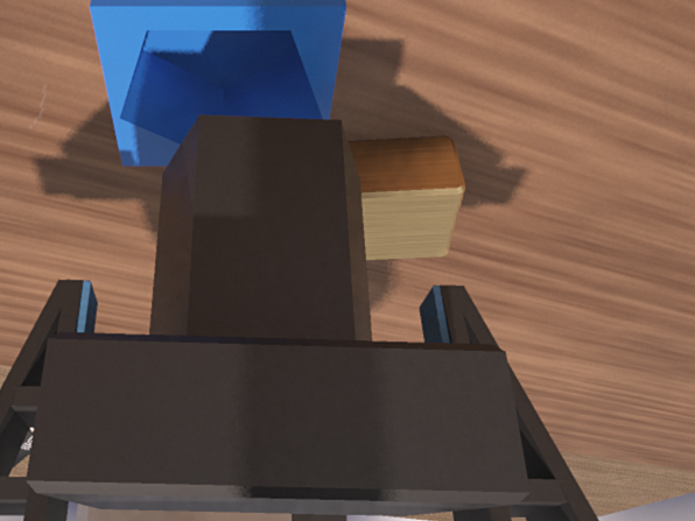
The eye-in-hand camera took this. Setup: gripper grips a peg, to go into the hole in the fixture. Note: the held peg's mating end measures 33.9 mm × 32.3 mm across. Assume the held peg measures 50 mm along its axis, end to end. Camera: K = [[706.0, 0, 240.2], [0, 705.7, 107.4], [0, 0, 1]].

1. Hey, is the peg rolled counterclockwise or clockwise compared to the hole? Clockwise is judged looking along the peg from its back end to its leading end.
Clockwise
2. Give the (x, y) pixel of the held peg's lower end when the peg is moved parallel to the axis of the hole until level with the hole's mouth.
(262, 110)
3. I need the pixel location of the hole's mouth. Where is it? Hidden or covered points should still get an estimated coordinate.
(220, 96)
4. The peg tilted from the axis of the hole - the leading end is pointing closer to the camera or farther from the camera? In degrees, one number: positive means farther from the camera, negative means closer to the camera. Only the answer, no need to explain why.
-9.6
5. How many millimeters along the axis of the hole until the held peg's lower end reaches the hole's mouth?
11 mm
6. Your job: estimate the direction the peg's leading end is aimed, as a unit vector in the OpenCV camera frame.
[0.02, -0.85, 0.52]
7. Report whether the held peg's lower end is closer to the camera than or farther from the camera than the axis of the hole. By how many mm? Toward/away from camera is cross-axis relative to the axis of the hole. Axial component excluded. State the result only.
Farther, 4 mm
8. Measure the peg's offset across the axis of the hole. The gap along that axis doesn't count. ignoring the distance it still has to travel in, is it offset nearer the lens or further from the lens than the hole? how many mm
further from the lens, 4 mm
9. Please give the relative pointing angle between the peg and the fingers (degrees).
5.7 deg
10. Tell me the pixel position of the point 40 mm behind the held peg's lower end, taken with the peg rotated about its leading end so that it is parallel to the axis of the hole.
(271, 413)
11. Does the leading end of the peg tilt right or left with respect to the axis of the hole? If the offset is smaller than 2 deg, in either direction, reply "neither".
neither
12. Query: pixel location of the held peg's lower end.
(263, 161)
